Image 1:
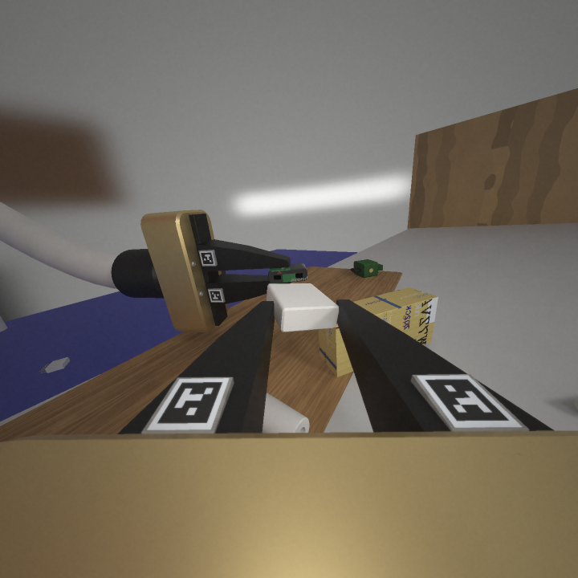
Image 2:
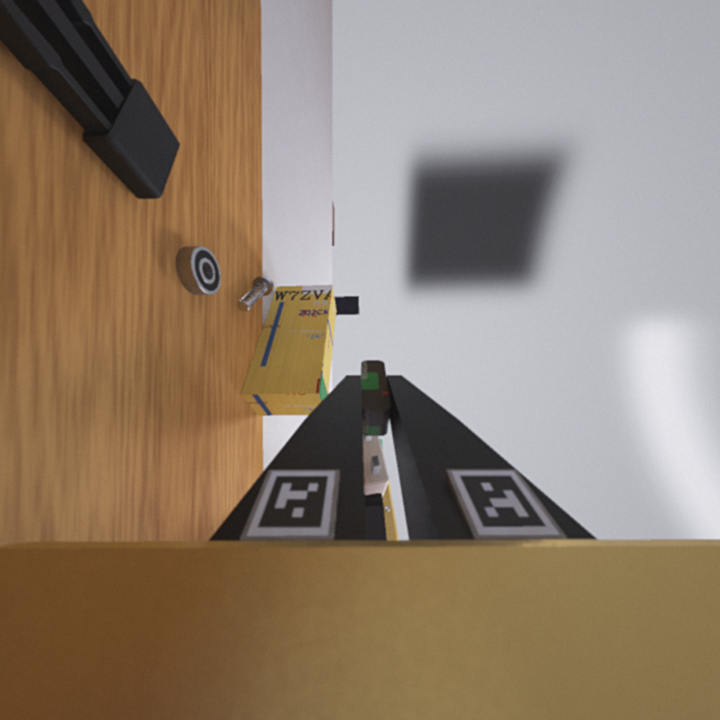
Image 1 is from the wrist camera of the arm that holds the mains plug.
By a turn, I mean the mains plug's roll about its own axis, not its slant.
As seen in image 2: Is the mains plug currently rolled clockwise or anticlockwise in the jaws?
anticlockwise

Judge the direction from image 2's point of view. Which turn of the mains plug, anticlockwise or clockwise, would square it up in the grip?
clockwise
